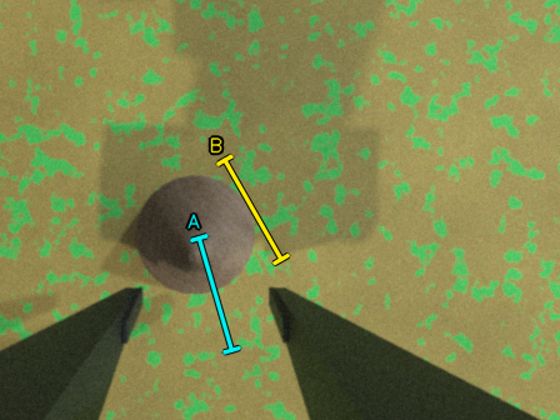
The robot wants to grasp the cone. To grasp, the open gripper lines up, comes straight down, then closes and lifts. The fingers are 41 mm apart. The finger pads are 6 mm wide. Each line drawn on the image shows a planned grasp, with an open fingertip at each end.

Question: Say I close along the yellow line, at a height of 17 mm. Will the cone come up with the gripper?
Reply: No
